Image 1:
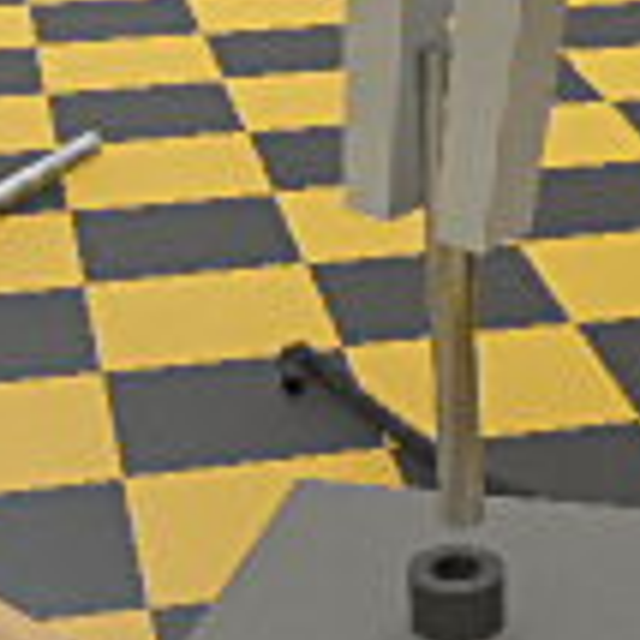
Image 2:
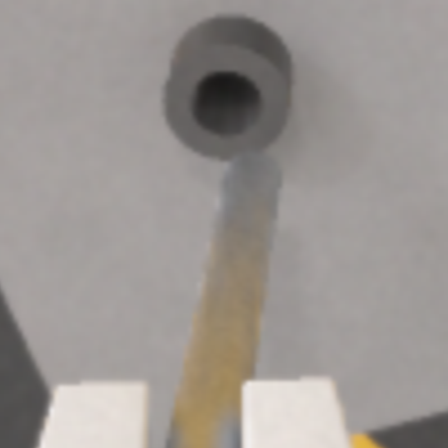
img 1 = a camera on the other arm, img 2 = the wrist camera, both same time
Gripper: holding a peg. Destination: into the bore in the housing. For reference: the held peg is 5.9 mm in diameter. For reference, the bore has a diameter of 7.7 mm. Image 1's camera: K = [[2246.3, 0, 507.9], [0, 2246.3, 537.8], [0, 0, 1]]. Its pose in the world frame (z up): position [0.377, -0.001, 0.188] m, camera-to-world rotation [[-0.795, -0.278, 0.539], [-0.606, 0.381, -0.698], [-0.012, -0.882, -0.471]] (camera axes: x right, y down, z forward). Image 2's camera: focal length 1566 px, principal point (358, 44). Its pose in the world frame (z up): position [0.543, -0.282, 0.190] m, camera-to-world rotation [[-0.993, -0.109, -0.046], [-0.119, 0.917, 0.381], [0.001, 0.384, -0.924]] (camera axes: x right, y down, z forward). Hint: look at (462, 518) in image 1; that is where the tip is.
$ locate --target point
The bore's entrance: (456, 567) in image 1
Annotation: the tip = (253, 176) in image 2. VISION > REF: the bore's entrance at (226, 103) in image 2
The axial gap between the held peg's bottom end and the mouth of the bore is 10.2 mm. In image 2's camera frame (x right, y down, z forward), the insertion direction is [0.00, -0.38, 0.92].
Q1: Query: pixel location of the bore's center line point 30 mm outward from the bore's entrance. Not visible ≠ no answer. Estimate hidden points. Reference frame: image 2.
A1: (200, 245)
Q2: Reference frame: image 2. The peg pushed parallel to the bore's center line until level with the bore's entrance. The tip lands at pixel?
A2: (259, 133)
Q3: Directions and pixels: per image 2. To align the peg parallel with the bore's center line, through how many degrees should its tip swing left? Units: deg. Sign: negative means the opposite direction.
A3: 1.2
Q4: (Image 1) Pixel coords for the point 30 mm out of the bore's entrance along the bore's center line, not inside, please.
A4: (450, 368)
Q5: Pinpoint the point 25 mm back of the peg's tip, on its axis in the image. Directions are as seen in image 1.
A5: (453, 345)
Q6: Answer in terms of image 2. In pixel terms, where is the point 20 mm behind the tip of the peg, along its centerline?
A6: (234, 281)
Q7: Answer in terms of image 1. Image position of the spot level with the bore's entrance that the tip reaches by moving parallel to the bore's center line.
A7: (464, 584)
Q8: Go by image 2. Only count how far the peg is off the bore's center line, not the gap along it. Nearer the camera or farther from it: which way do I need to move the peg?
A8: Nearer the camera.
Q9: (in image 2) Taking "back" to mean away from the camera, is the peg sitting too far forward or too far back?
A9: too far back
